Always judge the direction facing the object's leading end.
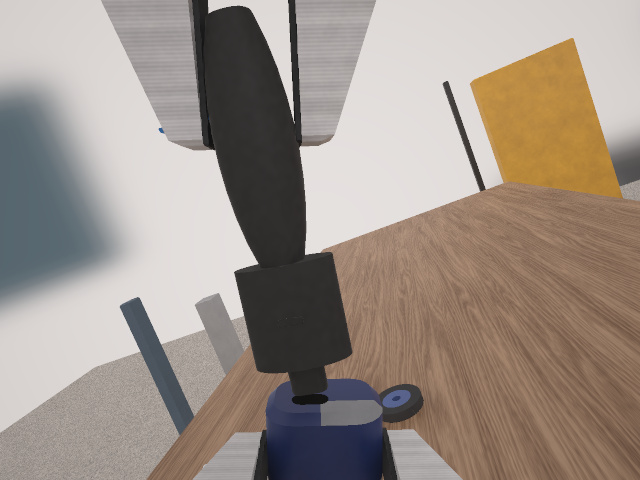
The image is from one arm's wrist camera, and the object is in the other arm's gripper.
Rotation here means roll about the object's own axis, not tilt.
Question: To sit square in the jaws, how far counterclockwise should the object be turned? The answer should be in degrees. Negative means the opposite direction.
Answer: -8

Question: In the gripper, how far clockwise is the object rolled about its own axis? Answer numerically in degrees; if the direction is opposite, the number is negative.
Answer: -8

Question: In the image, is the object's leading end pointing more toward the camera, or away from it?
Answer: away
